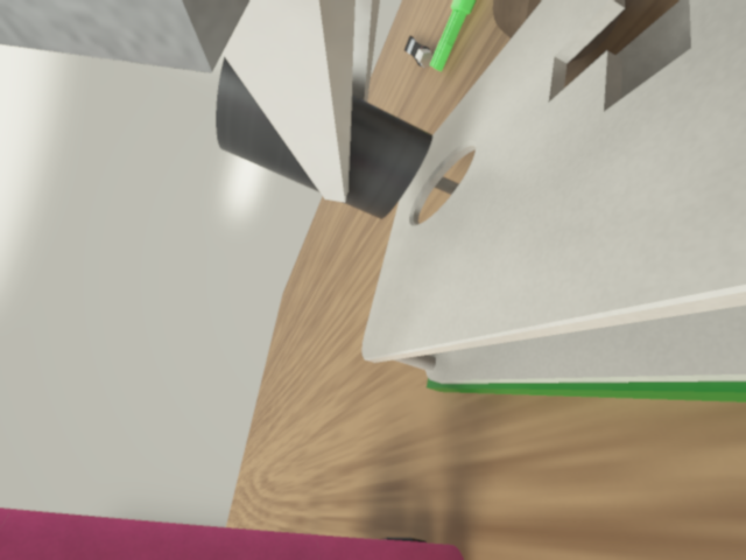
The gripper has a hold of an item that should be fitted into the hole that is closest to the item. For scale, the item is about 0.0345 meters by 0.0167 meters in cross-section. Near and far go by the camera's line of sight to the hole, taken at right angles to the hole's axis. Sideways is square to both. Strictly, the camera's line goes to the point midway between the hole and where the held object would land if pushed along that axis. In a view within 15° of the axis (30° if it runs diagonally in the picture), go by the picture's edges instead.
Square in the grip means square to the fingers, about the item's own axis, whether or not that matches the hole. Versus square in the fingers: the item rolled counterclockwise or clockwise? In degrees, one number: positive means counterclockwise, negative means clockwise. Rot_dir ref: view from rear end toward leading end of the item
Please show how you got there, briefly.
Across its leading end, its midline runs from [396, 205] to [409, 158]
Square in the fingers, that would run from [396, 205] to [409, 158]
So it's rolled about 0°
Final answer: 0
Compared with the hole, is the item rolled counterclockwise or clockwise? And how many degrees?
Counterclockwise, 5°
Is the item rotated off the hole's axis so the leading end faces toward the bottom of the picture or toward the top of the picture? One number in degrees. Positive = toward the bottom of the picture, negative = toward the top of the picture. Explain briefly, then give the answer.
Leading end at [402, 181]
30 mm back along its center line: [299, 132]
If it were straight, that would be at [297, 134]
The difference has a component of 2.5 px toward the top of the picture
At about 4.05 px/mm, that's 2.5 / 4.05 = 0.6 mm
Its rear end leans asin(0.6 / 30) = 1° that way, so its leading end points toward the bottom of the picture
Final answer: 1
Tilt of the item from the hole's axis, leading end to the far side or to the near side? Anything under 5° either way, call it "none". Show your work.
If it were straight, the item would be seen about 77° from end-on
It's seen about 80° from end-on
Its rear end leans 80 - 77 = 3° to the far side, so its leading end points to the near side
Final answer: none
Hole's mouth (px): [437, 187]
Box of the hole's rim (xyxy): [410, 144, 473, 222]
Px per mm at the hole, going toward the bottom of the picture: 3.8
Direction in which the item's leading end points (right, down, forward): [0.91, 0.36, 0.21]
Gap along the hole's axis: 9.4 mm
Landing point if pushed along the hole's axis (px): [432, 194]
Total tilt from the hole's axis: 3°
